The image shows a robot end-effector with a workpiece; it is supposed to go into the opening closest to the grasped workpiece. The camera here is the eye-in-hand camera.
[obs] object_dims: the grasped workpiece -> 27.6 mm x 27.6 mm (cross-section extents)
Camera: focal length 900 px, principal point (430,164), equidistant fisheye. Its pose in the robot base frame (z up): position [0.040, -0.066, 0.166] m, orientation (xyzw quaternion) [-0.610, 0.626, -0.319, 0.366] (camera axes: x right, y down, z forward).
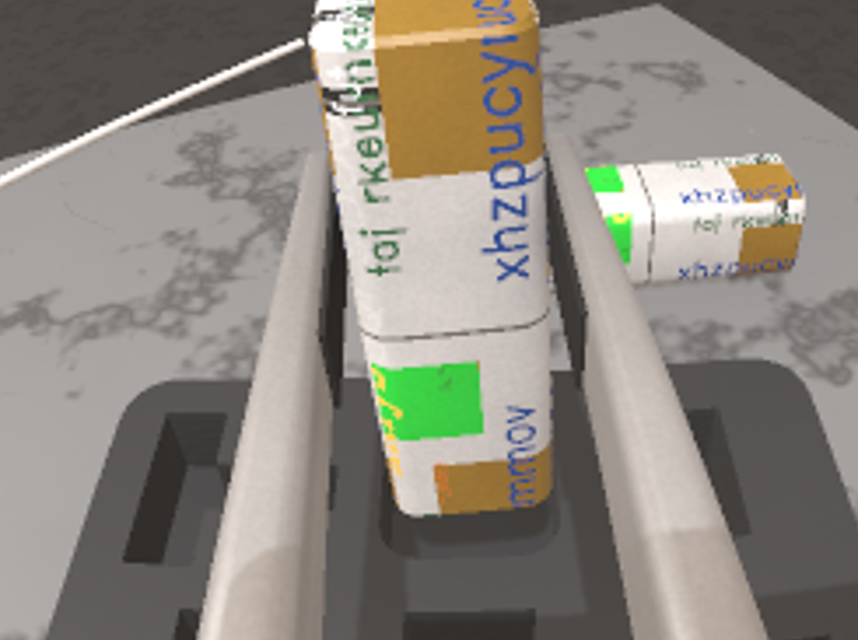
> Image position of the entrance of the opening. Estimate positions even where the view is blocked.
(469,485)

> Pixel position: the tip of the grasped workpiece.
(470,455)

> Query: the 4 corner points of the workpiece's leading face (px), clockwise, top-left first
(399,411), (532,398), (549,503), (400,516)

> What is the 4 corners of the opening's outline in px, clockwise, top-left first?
(386,423), (550,417), (563,554), (375,559)

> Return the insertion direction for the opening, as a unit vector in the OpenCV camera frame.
[0.07, 0.85, 0.53]

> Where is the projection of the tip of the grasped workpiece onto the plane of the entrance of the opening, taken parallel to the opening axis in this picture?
(472,495)

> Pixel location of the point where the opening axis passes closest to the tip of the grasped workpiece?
(466,445)

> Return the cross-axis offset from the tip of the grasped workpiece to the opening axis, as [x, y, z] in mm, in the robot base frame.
[2.5, 0.6, 0.0]

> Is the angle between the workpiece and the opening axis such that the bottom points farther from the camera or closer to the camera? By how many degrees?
1 degree closer

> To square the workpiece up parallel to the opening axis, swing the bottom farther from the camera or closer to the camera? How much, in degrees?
1 degree farther

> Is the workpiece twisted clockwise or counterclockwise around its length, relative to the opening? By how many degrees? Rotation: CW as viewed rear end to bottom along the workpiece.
3 degrees counterclockwise

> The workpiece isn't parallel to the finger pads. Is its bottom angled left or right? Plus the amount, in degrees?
1 degree right

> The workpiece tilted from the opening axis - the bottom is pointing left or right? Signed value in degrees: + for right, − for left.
1

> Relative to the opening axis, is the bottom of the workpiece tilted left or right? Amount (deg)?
1 degree right

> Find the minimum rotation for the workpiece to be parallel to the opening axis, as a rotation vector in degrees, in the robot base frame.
[1, -1, 0]

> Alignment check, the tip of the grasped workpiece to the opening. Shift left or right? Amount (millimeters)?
1 mm left

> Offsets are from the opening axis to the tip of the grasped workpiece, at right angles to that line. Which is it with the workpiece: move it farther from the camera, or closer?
Move it farther from the camera, 3 mm.

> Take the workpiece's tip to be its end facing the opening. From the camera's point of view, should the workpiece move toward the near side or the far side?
Toward the far side.

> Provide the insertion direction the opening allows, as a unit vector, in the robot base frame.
[0.00, 0.00, -1.00]

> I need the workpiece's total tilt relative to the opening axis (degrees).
2
